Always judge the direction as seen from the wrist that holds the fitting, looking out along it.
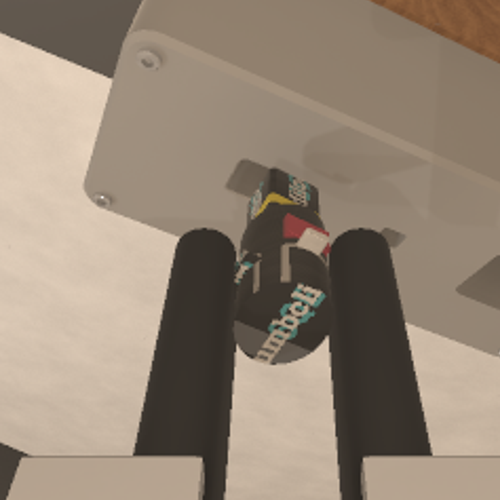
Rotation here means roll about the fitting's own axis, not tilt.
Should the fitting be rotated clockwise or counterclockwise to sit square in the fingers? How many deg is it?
counterclockwise, 29°
